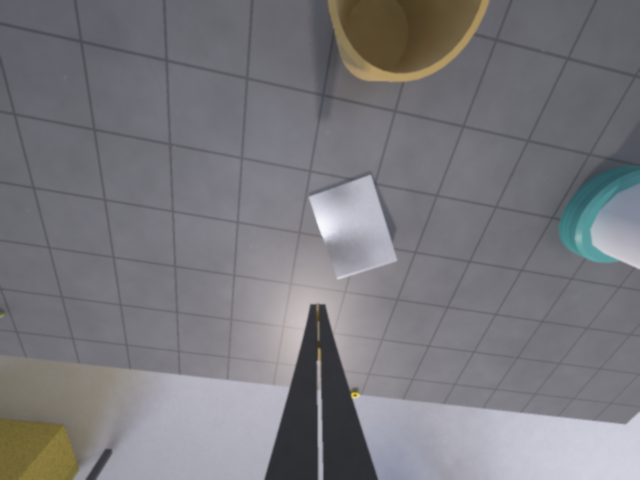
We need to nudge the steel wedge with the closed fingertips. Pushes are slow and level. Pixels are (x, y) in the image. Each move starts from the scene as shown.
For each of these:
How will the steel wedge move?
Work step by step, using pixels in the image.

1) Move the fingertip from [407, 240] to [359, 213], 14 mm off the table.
Center of mass: [355, 236]
Looking along the push, its line passes 23 mm right of the center of mass.
Pushing on the right turns it counterclockwise.
Answer: It slides, and turns counterclockwise by about 25° (seen from above).

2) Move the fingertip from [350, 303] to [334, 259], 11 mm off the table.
Center of mass: [355, 236]
Looking along the push, its line passes 27 mm left of the center of mass.
Pushing on the left turns it clockwise.
Answer: It slides, and turns clockwise by about 20° (seen from above).
